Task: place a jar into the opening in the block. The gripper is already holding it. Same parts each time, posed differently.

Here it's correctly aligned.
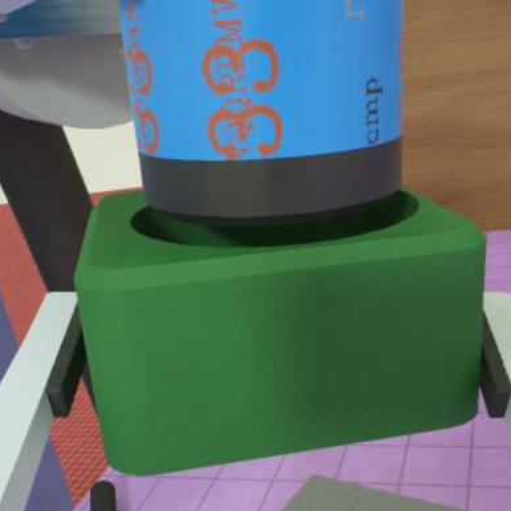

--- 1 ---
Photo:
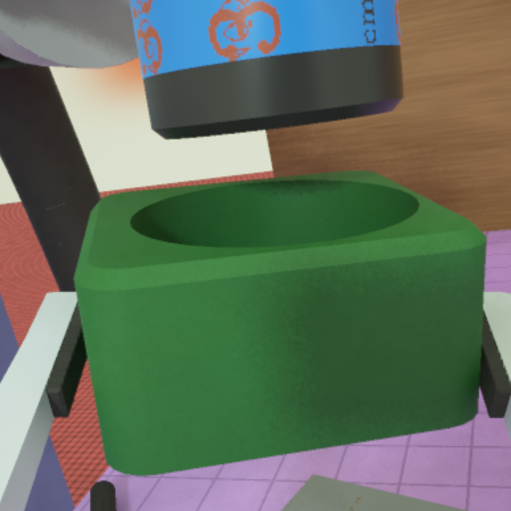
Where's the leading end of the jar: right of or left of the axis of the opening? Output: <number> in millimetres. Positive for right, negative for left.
2
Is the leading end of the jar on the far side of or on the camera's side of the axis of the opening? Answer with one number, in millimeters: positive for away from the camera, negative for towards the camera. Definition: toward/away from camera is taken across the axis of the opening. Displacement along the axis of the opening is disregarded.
7
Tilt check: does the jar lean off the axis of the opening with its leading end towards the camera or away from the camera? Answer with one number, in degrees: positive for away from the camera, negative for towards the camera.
-5
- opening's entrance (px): (274, 207)
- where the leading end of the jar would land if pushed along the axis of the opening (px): (282, 199)

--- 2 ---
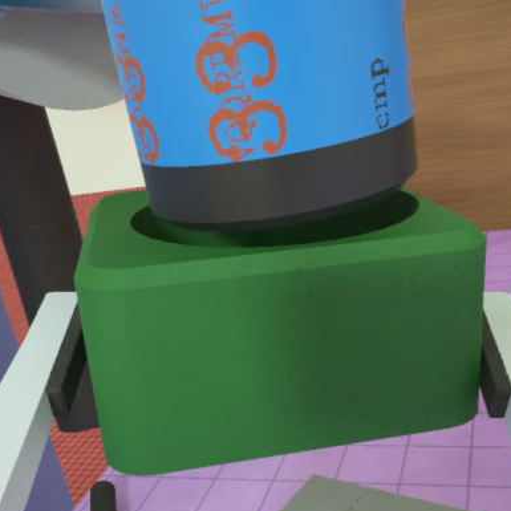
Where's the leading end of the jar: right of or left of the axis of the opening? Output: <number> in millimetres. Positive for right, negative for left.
2
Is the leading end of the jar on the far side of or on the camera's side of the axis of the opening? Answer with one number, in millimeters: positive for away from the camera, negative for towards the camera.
-5
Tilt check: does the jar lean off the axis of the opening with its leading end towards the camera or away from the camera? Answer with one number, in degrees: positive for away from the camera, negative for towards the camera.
1
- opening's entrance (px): (274, 207)
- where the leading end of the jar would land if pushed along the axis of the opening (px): (285, 213)

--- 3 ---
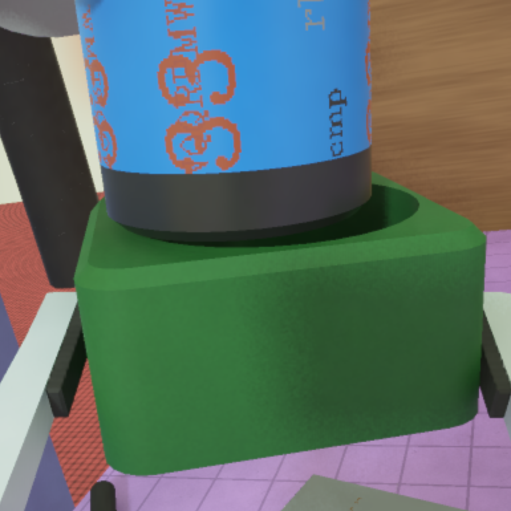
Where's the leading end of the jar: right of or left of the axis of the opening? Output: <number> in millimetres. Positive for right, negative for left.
-6
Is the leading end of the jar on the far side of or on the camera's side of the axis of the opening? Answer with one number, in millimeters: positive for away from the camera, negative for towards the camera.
-4
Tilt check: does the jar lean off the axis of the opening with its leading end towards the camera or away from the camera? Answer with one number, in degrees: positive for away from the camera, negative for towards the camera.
0
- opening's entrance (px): (274, 207)
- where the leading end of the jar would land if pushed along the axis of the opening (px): (241, 214)
